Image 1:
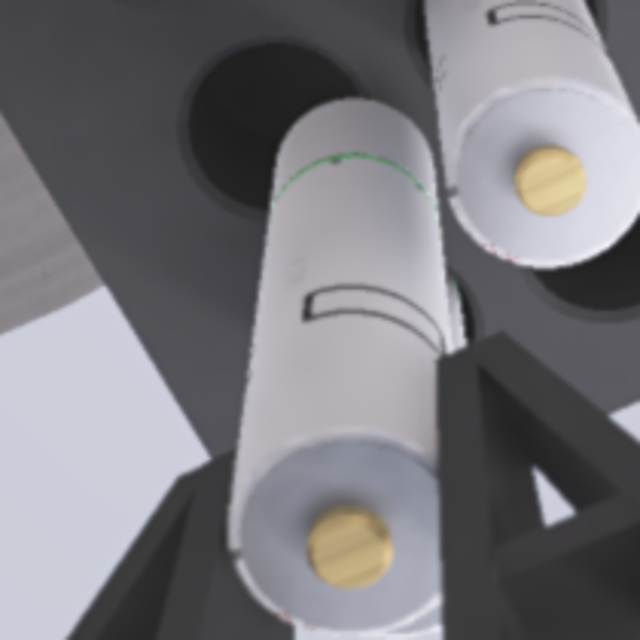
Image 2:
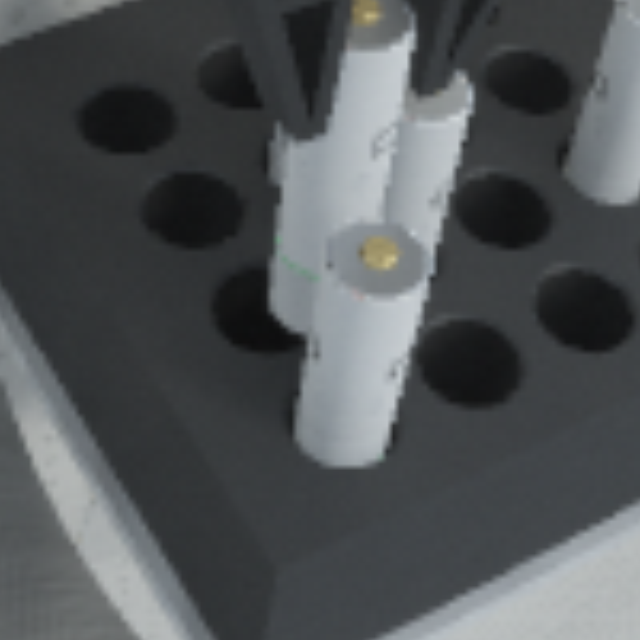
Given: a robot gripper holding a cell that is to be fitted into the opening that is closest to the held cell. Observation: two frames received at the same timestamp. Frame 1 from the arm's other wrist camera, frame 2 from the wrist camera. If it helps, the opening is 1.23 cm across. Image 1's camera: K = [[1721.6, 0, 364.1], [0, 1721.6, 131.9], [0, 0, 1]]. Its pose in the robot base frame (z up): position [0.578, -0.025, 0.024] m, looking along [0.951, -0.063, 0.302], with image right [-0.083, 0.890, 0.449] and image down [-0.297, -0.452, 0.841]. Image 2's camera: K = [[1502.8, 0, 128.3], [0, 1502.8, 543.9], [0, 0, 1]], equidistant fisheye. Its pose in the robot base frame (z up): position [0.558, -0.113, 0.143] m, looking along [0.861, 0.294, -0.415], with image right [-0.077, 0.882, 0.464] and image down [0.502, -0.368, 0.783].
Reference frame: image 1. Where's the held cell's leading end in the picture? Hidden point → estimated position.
(354, 171)

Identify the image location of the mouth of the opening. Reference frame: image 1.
(277, 131)

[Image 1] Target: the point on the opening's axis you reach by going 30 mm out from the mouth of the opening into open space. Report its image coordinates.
(249, 326)

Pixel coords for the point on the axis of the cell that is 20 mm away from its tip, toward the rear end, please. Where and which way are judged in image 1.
(353, 299)

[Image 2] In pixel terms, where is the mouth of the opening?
(265, 306)

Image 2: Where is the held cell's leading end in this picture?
(315, 301)

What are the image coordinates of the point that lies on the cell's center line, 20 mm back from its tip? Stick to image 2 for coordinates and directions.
(333, 185)

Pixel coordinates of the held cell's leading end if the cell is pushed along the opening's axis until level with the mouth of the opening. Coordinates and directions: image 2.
(312, 317)

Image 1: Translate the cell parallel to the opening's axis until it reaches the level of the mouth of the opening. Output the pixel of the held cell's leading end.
(355, 154)

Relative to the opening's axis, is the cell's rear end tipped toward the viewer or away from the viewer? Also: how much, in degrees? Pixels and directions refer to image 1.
0°

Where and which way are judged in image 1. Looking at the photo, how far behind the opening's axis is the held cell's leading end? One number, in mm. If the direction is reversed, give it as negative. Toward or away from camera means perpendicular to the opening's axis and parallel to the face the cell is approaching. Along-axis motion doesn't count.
1

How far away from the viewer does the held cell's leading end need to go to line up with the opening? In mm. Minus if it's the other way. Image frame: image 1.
-1
